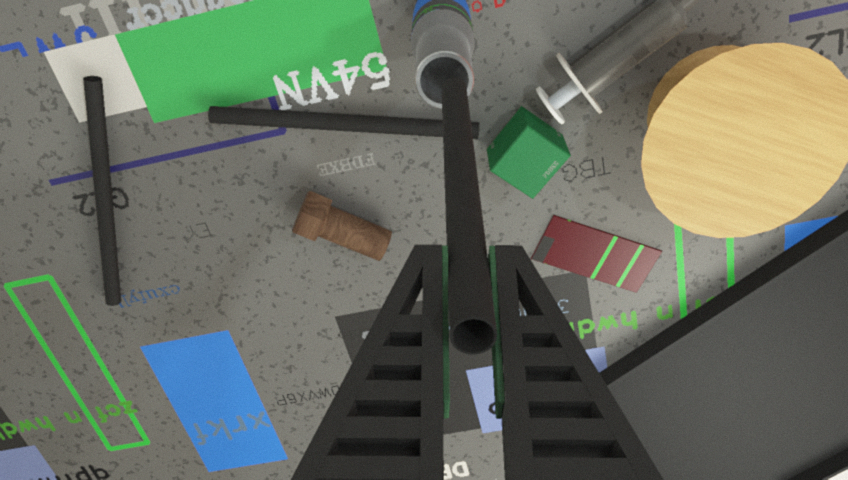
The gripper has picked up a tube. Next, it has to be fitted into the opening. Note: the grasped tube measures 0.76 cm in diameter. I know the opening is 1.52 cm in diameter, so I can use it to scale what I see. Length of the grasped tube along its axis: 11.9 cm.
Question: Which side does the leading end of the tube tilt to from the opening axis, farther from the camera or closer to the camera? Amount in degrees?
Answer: 0°

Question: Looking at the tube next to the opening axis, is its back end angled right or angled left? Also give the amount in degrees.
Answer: 0°

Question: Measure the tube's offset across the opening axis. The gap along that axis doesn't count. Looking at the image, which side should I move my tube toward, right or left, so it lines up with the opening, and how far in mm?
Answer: Left, 2.8 mm

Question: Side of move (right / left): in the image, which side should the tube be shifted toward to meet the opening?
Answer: Left
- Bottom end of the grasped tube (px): (454, 89)
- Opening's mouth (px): (444, 80)
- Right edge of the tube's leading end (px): (466, 88)
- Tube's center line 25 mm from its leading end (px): (456, 119)
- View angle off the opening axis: 18°
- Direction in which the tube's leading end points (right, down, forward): [0.01, -0.51, 0.86]
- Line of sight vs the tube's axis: 19°
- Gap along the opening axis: 8.9 mm
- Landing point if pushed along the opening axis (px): (453, 80)
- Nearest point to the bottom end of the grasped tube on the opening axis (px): (444, 90)
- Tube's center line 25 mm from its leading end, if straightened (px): (456, 120)
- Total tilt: 0°
